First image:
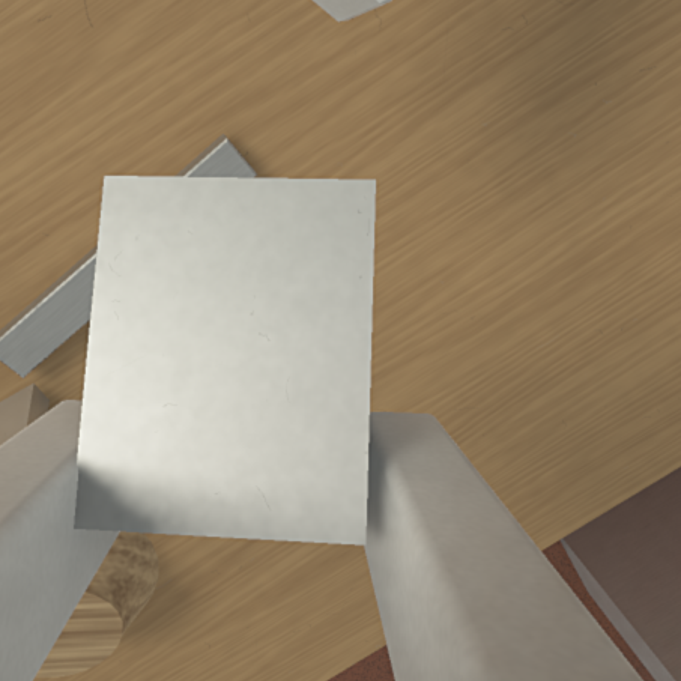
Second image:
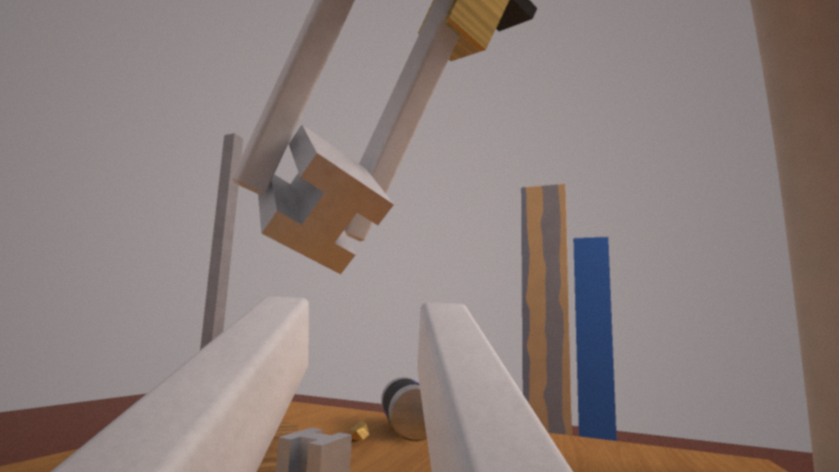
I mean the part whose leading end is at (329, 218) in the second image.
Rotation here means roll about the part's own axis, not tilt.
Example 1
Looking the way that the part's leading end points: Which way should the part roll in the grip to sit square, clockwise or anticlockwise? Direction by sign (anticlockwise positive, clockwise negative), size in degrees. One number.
-5

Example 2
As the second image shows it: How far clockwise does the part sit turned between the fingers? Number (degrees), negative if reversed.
+5

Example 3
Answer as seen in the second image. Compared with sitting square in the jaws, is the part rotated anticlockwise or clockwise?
Clockwise

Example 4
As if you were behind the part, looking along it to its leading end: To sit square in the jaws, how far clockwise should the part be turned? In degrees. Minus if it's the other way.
+5
